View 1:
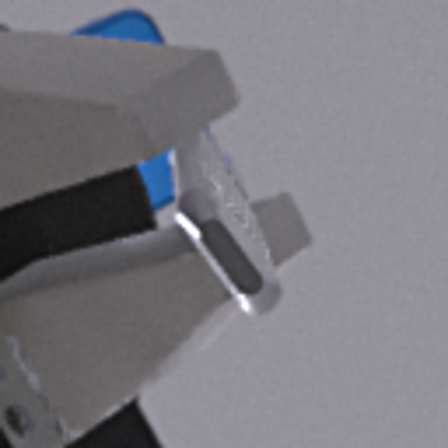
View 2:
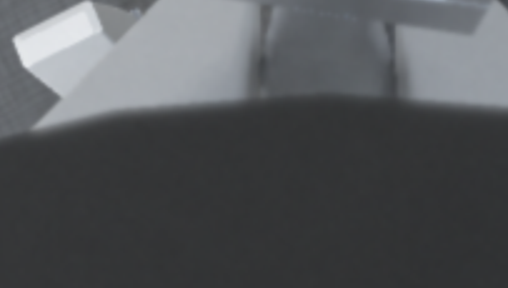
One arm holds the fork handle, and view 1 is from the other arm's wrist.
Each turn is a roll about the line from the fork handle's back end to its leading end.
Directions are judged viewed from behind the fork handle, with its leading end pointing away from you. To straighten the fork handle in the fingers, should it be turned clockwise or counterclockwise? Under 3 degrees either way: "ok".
counterclockwise
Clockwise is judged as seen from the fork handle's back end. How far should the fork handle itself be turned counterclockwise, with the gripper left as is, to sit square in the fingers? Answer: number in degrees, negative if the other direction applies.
9
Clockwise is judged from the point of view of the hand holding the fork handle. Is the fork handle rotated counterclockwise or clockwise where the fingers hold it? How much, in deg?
9 degrees clockwise
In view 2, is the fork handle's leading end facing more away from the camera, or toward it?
away
